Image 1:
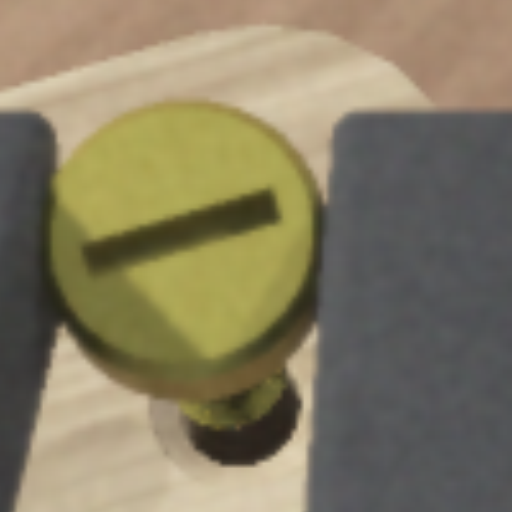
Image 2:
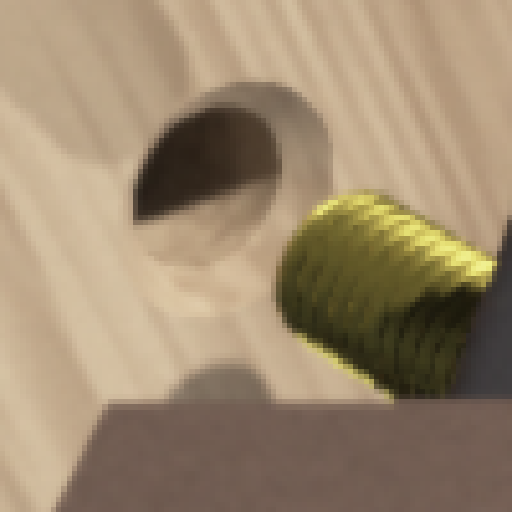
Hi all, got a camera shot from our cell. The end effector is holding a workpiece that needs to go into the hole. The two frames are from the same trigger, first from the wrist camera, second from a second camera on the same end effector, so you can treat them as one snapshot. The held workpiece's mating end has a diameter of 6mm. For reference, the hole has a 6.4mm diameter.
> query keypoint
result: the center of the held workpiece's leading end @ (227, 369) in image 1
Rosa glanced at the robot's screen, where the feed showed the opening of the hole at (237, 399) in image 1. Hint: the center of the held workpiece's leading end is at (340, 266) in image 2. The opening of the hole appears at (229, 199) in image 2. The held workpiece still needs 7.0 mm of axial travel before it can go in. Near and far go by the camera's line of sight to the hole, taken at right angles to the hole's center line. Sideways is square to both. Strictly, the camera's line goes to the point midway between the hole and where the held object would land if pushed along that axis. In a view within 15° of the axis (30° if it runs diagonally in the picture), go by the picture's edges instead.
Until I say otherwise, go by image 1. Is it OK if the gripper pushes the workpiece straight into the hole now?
Yes. It's lined up and straight, so push it straight in.
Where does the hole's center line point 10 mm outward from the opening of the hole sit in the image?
(222, 355)
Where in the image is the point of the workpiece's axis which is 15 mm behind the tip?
(202, 295)
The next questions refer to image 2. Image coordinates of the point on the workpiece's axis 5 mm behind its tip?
(424, 317)
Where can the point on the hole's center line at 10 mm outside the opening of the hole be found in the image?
(390, 295)
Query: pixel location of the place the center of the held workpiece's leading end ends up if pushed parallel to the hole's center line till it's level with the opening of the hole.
(229, 199)
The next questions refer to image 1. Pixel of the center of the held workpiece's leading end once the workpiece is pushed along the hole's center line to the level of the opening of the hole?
(237, 399)
